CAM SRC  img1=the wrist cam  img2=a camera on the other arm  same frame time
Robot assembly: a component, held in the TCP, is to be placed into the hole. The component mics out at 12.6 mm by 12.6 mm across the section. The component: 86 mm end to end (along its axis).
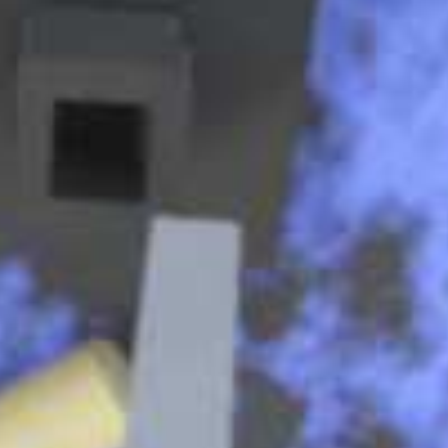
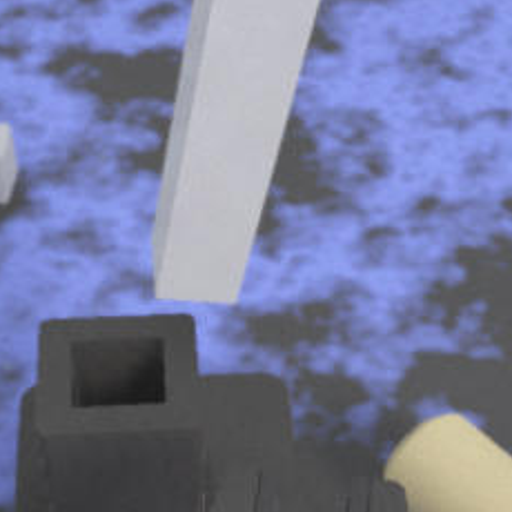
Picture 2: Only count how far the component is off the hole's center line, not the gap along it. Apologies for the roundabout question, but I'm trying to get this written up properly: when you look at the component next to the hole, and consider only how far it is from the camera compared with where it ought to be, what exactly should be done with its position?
Move it closer to the camera
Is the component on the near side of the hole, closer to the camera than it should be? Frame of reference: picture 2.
No
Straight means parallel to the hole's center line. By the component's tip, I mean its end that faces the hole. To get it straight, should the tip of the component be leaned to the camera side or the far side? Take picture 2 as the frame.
Lean it 6° to the camera side.
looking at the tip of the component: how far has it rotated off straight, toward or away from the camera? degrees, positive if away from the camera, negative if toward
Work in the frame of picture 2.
+6°
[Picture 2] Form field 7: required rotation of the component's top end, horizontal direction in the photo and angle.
Left, 10°
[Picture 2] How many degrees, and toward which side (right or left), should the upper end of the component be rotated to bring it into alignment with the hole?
10° to the left
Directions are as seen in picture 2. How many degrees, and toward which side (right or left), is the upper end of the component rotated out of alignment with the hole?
10° to the right
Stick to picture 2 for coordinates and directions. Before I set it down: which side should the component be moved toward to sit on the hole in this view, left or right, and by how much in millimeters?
Left, 13 millimeters
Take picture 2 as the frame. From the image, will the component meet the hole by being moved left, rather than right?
Yes
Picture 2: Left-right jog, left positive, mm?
13 mm
